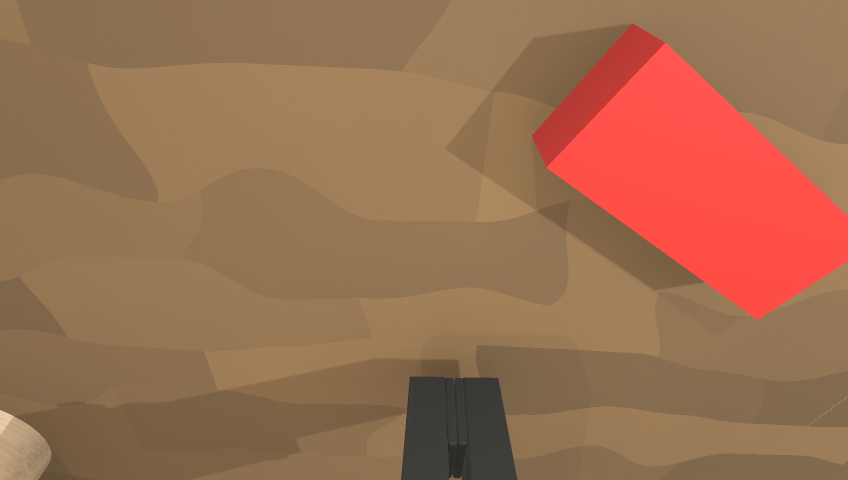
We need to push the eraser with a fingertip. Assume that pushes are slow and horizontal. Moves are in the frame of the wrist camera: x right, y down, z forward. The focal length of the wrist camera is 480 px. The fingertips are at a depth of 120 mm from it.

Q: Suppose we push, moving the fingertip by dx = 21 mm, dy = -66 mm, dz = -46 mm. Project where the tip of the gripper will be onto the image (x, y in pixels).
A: [603, 68]

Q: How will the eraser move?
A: It slides, and turns clockwise by about 40° (seen from above).

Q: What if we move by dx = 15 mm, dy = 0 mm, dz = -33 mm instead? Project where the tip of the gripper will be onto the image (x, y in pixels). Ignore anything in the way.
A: [547, 457]
